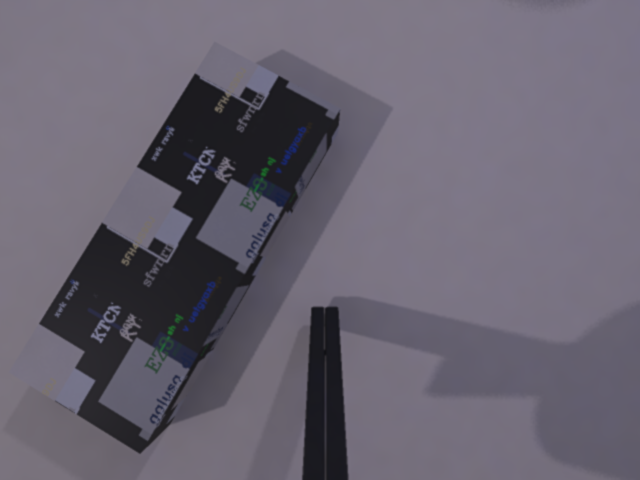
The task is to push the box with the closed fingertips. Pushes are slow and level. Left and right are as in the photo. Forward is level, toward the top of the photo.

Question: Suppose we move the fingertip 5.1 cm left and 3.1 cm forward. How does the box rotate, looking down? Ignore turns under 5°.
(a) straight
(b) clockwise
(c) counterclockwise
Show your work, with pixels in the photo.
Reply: The push goes from [324, 315] to [213, 246].
In the photo, it goes mostly left.
The center of mass is at [191, 239]. Projected to the push's height, it's at [197, 241].
The push's line passes through the center of mass.
Pushing left, through the center of mass, slides it with almost no turn.
Answer: a

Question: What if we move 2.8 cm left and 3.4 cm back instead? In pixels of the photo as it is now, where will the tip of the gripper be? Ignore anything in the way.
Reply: [261, 393]
